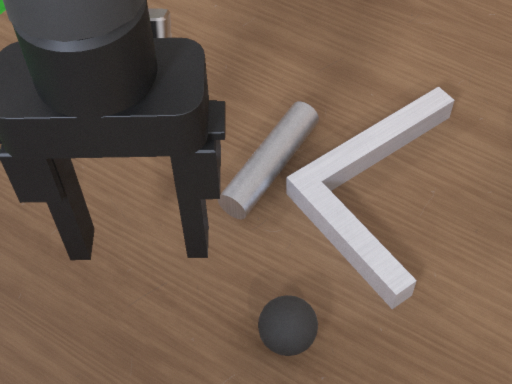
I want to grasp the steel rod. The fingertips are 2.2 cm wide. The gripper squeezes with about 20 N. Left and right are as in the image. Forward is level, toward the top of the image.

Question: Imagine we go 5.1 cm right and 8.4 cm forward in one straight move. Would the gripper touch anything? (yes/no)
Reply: no
